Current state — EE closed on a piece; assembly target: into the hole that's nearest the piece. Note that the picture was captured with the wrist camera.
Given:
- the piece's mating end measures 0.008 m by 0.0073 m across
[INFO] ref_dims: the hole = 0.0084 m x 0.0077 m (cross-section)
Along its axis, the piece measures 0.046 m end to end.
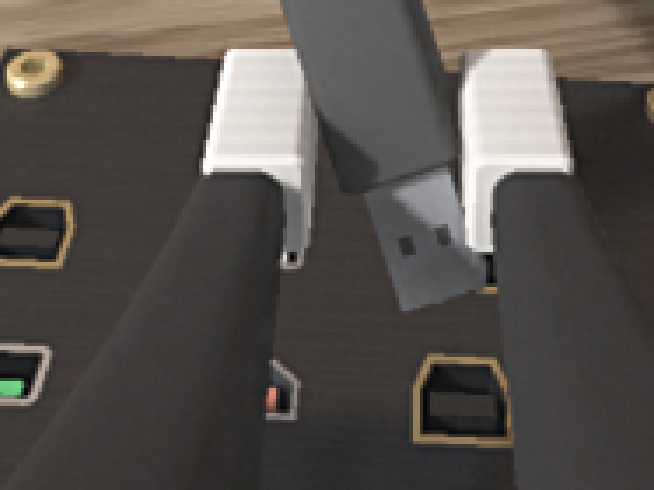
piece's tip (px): (445, 284)
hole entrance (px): (462, 399)
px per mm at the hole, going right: 10.4
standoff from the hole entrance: 13.5 mm
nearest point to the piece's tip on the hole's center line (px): (473, 302)
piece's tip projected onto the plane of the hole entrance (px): (437, 381)
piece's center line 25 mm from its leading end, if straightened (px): (464, 74)
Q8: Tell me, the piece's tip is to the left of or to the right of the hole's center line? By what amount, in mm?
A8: left, 2.6 mm
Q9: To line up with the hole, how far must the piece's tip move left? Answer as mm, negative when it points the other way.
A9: -2.6
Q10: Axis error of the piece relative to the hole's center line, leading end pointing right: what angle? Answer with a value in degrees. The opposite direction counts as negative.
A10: 24
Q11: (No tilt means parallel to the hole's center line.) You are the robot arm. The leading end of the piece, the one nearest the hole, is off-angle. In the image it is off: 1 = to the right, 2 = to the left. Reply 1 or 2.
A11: 1
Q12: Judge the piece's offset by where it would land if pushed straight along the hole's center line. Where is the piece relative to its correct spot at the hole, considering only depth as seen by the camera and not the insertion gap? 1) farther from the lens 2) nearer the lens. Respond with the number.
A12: 1
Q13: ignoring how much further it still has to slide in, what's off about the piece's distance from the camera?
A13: it's too far
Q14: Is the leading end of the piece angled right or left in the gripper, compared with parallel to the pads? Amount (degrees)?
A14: right, 18°
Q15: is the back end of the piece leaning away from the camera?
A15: yes
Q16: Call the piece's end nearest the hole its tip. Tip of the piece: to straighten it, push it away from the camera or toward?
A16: Away
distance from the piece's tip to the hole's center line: 3.0 mm
